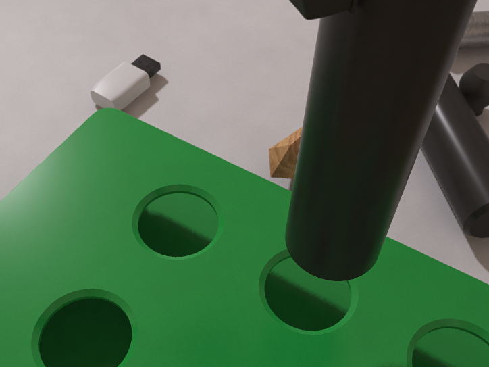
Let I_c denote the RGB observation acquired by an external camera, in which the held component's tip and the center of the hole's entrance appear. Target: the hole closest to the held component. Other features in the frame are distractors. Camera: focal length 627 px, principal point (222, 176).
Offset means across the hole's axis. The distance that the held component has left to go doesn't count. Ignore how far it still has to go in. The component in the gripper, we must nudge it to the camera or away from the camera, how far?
Away from the camera, 2.6 mm.
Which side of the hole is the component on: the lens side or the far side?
the lens side
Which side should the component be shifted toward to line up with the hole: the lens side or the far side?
the far side
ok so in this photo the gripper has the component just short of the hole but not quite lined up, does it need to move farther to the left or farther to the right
farther to the left
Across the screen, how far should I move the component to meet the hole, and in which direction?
3.4 mm to the left
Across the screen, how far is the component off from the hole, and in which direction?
3.4 mm to the right
